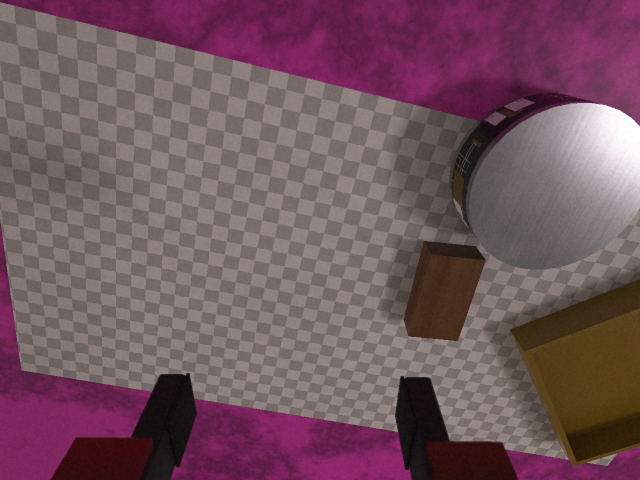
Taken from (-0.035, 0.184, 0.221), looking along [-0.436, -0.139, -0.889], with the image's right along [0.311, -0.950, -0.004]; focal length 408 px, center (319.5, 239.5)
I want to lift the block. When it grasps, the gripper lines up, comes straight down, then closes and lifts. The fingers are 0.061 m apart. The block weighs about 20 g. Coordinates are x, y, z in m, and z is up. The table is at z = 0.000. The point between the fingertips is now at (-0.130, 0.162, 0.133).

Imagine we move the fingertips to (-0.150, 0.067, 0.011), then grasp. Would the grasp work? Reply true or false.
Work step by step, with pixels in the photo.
Open fingertips: (395, 293) and (494, 295)
Their height above the table: 0.011 m
Way in: clear.
The fingers overlap it by 0.006 m from their tips.
Width at the pads: 0.033 m
Once gripped, the pads press on it about 5° from head-on.
Weight: about 20 g
Center of mass: (441, 292), 0.000 m horizontally from the middle of where it's gripped
The pads can hold that.
Answer: true

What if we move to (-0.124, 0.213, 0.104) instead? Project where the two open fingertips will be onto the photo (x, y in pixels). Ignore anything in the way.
(72, 278) and (251, 280)

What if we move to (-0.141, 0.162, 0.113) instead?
(203, 370) and (374, 372)
